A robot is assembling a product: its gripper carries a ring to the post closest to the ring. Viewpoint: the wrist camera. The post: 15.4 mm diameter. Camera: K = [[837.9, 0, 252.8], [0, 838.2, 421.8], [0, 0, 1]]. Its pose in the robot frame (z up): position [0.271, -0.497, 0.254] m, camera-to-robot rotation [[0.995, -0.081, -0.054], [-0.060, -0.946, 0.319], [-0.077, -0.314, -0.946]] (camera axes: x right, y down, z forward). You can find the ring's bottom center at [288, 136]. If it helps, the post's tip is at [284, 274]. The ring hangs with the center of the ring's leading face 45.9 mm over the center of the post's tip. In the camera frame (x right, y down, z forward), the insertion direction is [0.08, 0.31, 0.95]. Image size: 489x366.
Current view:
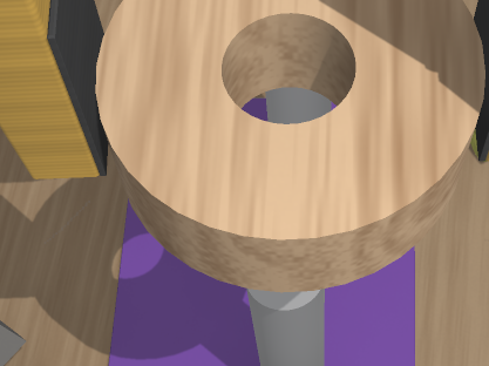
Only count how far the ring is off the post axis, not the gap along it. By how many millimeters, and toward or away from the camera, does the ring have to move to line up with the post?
3.7 mm away from the camera.
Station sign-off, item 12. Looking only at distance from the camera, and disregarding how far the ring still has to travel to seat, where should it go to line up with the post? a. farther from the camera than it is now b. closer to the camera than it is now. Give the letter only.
a
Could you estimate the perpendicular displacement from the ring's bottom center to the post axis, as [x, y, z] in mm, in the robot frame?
[-2.2, 3.7, 0.0]
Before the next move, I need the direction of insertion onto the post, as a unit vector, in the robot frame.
[0.00, 0.00, -1.00]
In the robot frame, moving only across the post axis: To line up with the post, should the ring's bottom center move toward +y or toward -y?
+y
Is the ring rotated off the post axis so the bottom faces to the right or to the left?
Left
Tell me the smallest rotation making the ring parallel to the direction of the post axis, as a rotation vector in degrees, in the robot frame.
[-1, -2, 0]
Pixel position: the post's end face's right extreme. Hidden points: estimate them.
[324, 270]
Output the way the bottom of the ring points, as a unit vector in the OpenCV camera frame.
[0.04, 0.30, 0.95]
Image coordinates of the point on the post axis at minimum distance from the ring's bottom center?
[271, 116]
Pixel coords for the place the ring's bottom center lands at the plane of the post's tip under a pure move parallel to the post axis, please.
[297, 290]
